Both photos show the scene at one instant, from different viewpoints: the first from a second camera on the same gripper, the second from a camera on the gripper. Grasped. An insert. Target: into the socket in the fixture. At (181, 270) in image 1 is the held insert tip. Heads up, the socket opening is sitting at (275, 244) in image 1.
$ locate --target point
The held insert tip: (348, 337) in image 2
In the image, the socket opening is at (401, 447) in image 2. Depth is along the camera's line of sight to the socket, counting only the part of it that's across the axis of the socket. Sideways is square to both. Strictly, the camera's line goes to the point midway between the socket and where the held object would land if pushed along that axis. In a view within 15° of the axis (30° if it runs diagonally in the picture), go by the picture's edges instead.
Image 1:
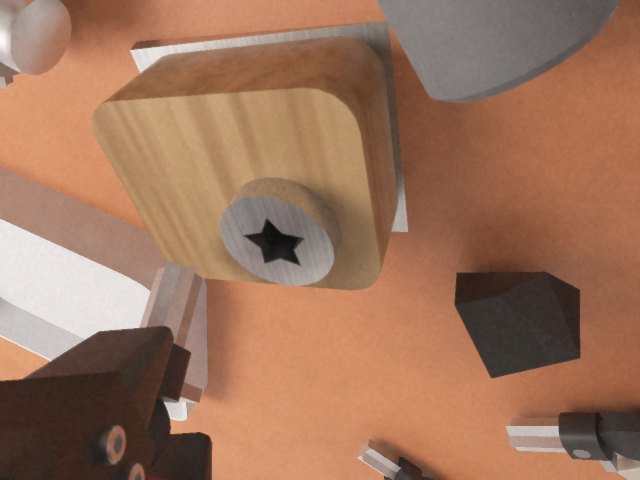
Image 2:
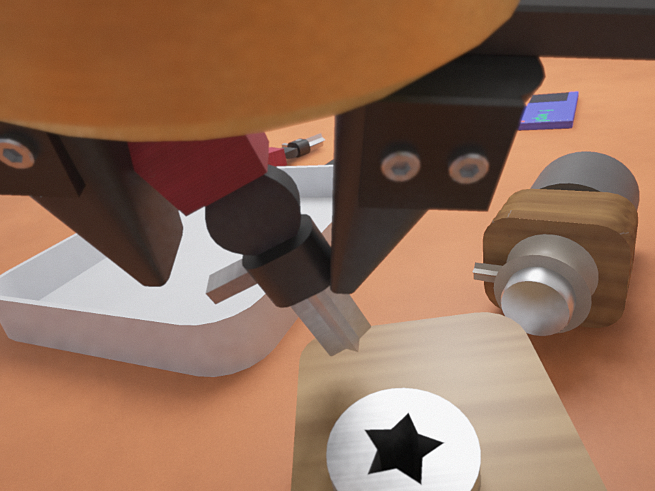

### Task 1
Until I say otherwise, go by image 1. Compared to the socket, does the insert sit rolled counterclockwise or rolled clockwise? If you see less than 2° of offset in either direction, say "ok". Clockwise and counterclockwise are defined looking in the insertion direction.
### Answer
Counterclockwise
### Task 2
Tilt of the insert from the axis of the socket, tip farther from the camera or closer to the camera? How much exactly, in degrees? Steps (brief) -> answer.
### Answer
If it were straight, the insert would be seen about 57° from end-on
It's seen about 70° from end-on
Its tail end leans 70 - 57 = 13° farther from the camera, so its tip points closer to the camera
Final answer: Closer, 13°
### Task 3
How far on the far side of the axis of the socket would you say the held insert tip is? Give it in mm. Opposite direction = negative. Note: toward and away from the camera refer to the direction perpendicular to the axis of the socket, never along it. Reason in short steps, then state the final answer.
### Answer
Image 1: tip at (181, 270), socket at (275, 244)
Image 2: tip at (348, 337), socket at (401, 447)
Let g be the gap along the axis, d the offset away from image 1's camera, and s the offset to the right in image 1
s ≈ -15.5 mm
In image 1 it looks 15.8 mm out along the axis: 0.76 g + 0.65 d + 0.07 s = 15.8
In image 2 it looks -8.0 mm across the axis (right is positive): -0.78 d - 0.63 s = -8.0
Solving: g = 2.7 mm, d = 22.8 mm
Final answer: 22.8
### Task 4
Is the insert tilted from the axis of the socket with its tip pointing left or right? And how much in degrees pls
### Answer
Left, 15°
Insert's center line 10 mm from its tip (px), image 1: (169, 309)
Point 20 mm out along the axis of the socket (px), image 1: (239, 317)
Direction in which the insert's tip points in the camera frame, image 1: [0.13, -0.88, 0.46]
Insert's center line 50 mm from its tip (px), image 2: (210, 151)
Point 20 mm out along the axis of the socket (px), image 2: (389, 364)
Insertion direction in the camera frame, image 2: [0.16, 0.84, 0.51]
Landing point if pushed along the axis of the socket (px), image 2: (350, 346)
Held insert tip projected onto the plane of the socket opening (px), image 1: (186, 262)
